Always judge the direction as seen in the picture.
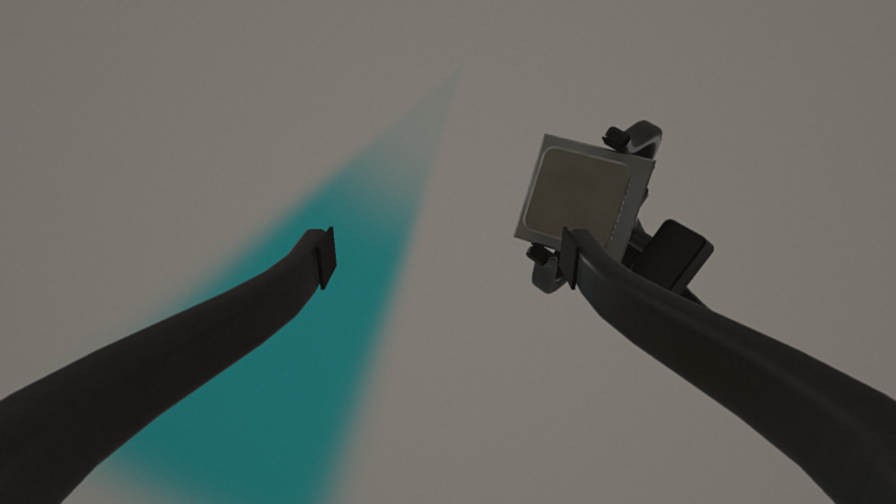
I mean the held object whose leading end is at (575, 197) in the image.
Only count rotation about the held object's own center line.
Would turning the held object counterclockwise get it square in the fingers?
No
